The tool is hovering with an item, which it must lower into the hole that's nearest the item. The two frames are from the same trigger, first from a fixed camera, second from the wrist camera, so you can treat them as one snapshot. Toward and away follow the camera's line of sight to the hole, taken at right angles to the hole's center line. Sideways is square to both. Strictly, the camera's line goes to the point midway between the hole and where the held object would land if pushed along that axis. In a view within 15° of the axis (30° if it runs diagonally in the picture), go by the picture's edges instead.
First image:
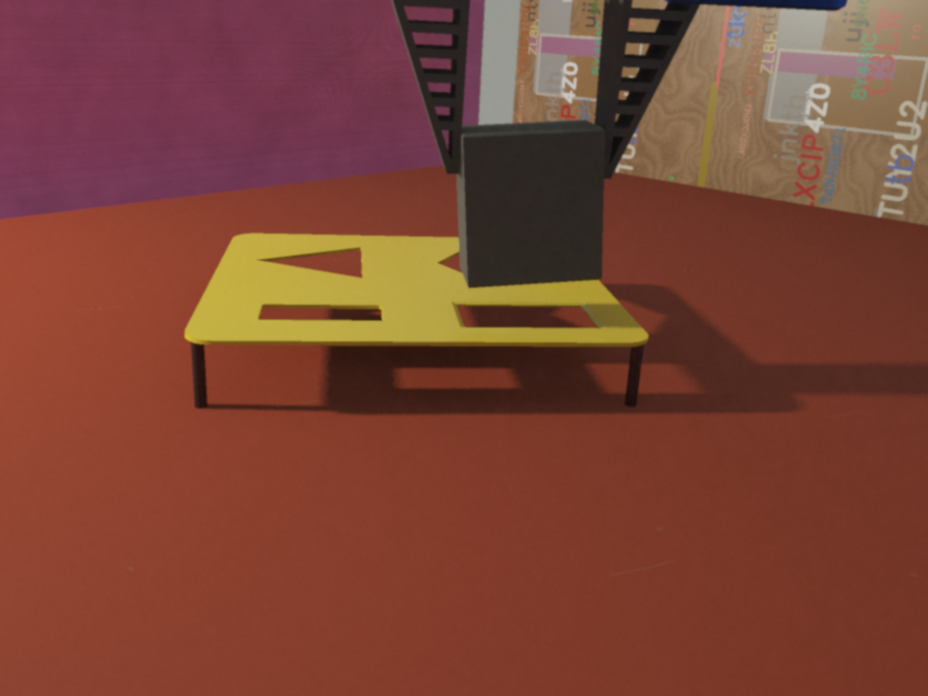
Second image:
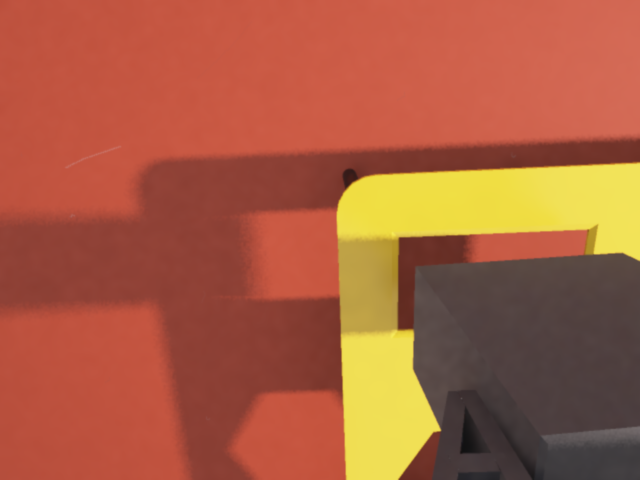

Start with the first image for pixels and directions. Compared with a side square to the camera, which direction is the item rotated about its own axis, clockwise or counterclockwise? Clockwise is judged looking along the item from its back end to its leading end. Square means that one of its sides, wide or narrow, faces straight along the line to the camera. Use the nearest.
counterclockwise

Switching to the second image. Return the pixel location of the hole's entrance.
(490, 283)

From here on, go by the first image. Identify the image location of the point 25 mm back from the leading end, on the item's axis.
(528, 216)

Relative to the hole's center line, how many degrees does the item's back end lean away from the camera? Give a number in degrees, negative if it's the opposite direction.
-1

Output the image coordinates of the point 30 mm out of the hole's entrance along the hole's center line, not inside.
(530, 246)

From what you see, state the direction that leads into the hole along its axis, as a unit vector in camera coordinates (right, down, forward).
[-0.05, 0.94, 0.35]

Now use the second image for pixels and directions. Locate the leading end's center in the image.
(513, 310)

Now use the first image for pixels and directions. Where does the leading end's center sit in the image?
(528, 274)

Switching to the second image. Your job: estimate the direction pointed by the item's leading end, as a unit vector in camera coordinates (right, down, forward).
[-0.08, -0.32, 0.94]

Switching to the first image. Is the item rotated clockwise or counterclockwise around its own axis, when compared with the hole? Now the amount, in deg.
0 deg

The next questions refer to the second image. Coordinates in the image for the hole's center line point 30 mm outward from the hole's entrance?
(532, 333)

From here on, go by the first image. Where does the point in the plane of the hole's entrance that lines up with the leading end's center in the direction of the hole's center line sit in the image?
(525, 314)

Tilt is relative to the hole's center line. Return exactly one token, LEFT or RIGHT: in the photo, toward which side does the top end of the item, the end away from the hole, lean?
LEFT

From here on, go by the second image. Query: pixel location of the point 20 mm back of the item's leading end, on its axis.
(554, 351)

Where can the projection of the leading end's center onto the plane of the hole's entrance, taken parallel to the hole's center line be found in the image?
(490, 283)

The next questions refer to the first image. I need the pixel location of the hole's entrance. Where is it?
(525, 314)

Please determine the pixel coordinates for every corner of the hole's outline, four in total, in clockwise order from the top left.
(456, 302), (581, 303), (599, 326), (464, 325)
